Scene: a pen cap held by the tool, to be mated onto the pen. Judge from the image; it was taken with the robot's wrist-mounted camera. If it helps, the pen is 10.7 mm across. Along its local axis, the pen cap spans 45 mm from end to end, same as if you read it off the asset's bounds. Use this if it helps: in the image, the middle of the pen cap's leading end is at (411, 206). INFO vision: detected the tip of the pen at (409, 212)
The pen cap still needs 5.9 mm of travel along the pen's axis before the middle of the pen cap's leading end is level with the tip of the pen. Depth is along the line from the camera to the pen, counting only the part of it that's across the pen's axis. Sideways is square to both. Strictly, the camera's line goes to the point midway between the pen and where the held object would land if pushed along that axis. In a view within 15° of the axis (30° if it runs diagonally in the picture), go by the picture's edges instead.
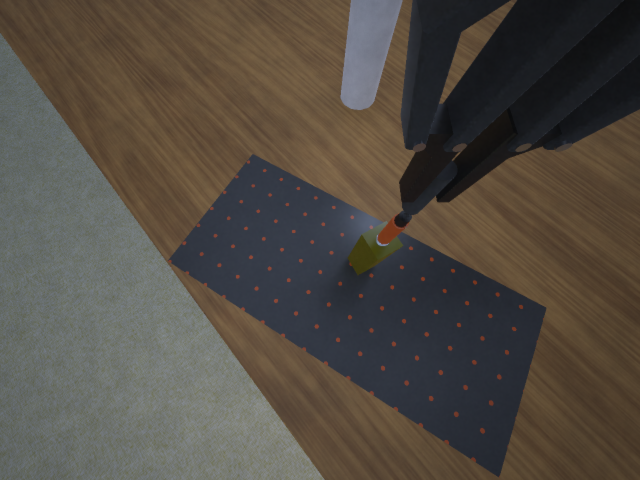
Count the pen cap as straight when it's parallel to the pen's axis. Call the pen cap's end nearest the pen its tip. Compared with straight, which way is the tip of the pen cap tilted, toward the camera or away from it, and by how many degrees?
Away from the camera, 2°
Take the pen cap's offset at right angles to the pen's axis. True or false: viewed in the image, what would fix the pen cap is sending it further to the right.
True
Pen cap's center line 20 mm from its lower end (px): (423, 192)
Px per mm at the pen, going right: 1.4
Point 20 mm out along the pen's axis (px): (421, 200)
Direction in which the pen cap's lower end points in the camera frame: [0.04, 0.28, 0.96]
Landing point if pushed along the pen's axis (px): (408, 209)
